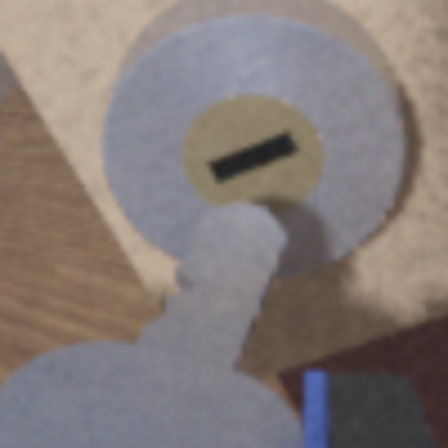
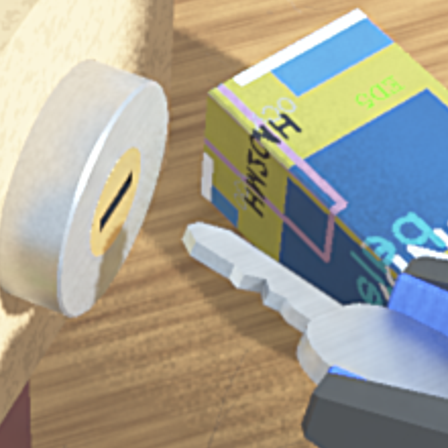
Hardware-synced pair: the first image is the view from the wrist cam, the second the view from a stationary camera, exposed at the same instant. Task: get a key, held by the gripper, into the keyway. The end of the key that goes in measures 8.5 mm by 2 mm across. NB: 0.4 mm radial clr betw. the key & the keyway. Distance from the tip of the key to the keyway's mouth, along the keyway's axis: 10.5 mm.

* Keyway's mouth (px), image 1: (252,157)
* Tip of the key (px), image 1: (250,212)
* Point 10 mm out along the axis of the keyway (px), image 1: (248,208)
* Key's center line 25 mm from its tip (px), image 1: (169,395)
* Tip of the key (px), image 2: (190,230)
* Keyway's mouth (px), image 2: (115,201)
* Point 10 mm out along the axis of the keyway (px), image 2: (187,229)
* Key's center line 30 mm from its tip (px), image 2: (379,357)
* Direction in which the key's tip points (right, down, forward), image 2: [-0.75, -0.56, 0.35]
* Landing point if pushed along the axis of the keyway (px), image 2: (115,202)
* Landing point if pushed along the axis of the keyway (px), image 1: (254,158)

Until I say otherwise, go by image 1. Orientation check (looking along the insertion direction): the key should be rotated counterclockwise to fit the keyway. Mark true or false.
True

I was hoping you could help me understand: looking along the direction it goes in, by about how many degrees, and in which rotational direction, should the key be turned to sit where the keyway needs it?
31° counterclockwise

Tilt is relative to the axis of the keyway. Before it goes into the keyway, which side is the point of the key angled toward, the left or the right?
It's angled toward the right.

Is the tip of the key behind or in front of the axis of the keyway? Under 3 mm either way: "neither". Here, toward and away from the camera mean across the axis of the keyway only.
neither

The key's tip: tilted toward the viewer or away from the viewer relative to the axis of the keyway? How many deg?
Toward, 8°

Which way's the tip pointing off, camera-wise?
Toward the camera.
